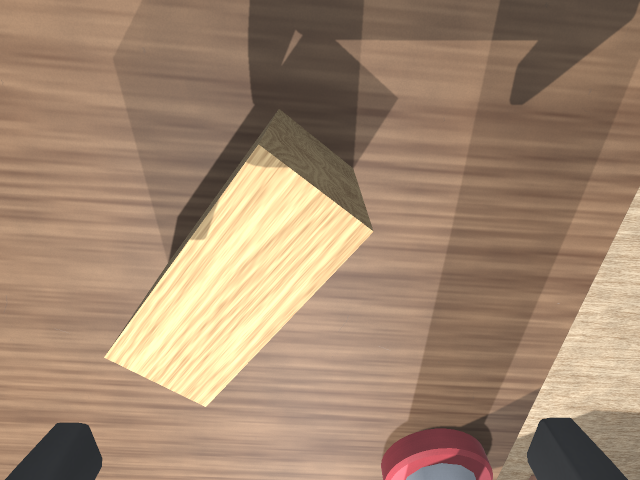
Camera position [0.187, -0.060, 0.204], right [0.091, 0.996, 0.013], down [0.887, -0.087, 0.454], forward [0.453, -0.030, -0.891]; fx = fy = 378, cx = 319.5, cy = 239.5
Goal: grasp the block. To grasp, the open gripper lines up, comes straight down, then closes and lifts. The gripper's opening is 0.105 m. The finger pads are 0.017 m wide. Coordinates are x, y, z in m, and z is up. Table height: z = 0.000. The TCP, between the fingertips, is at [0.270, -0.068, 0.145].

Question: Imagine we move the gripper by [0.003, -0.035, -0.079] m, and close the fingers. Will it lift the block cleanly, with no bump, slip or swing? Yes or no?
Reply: Yes
